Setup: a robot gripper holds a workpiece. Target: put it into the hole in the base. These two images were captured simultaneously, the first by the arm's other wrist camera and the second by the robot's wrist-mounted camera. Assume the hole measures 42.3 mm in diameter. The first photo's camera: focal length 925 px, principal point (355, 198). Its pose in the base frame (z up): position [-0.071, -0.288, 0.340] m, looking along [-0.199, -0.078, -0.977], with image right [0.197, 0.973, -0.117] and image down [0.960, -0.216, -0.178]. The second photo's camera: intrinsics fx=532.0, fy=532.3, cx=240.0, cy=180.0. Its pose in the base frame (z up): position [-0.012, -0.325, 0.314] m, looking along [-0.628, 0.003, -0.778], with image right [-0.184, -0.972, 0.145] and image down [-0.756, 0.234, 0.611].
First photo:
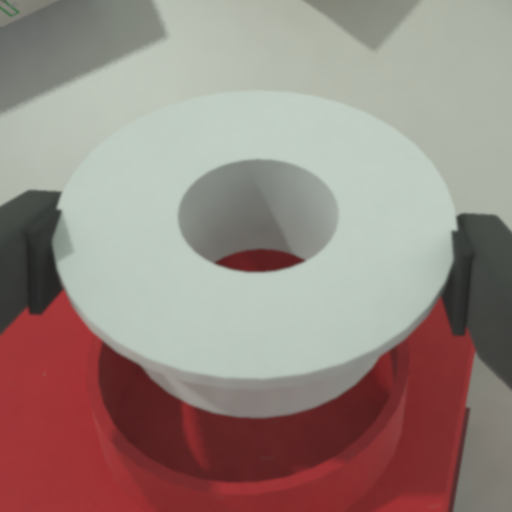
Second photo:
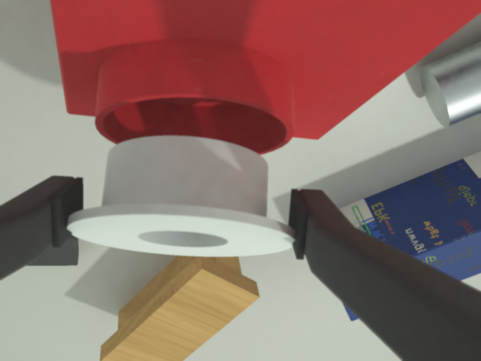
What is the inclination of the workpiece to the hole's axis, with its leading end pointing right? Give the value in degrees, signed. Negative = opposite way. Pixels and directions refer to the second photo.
2
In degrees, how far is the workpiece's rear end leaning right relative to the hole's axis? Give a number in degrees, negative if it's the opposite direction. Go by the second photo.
-2
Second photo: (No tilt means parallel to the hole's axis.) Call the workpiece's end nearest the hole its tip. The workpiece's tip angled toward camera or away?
away
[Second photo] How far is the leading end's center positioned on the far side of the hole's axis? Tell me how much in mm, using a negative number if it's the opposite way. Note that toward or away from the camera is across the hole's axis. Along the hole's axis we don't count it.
3.2
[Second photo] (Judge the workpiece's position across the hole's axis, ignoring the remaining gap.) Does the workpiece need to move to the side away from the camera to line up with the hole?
No
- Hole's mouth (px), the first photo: (249, 349)
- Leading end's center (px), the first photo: (260, 302)
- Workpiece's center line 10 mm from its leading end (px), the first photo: (259, 253)
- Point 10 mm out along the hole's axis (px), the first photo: (246, 302)
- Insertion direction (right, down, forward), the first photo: [-0.03, 0.74, 0.67]
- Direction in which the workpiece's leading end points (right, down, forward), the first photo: [-0.06, 0.72, 0.69]
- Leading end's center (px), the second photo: (188, 164)
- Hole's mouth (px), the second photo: (195, 133)
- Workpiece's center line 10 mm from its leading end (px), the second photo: (185, 206)
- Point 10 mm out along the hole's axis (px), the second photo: (194, 174)
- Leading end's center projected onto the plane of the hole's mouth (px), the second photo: (190, 137)
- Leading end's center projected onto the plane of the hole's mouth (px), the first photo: (262, 333)
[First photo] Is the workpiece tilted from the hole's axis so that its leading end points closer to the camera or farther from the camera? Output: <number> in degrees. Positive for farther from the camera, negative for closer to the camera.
2
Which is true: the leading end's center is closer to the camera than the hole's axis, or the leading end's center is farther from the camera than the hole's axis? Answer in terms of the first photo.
Farther
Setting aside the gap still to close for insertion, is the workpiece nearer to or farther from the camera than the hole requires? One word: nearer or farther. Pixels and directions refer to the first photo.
farther
